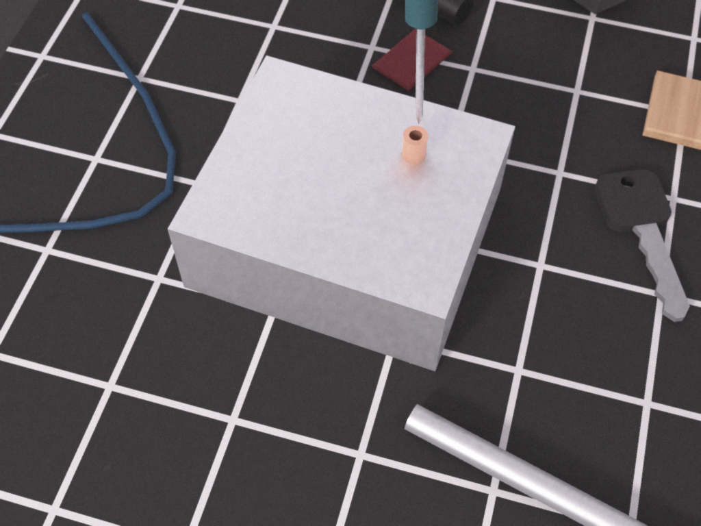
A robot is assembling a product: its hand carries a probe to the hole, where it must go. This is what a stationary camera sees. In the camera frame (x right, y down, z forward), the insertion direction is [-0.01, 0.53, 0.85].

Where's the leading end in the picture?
(418, 123)
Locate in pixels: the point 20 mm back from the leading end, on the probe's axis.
(420, 65)
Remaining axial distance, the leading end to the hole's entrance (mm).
1.5 mm
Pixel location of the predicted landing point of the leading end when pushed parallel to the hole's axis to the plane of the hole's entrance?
(418, 127)
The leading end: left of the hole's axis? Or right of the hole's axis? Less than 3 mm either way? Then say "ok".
ok
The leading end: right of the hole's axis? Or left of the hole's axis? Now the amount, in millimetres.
0.5 mm right
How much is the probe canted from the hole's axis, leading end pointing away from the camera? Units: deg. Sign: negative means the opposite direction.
-4
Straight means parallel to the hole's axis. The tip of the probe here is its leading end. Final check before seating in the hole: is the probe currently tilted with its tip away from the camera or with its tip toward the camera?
It is tilted with its tip 4° toward the camera.
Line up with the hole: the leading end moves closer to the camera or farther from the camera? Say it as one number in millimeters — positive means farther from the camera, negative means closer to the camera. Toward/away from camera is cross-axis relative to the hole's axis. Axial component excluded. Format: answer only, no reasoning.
-2.7
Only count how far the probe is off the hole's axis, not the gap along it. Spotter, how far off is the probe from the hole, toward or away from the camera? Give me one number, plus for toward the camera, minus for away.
-2.7 mm
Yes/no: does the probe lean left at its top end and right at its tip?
yes
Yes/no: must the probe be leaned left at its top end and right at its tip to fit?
no
